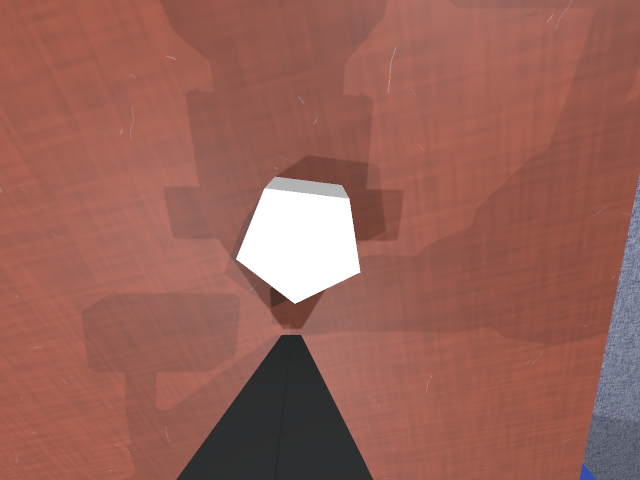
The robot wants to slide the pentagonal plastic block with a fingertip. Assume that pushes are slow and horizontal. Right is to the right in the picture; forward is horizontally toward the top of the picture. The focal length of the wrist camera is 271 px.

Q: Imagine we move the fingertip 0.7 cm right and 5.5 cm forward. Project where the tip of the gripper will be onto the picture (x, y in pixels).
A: (302, 238)

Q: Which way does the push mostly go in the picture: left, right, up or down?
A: up

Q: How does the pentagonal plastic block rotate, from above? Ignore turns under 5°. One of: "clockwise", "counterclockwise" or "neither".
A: neither

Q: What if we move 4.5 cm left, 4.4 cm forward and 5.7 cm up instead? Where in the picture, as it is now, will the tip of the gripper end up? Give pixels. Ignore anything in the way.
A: (91, 363)
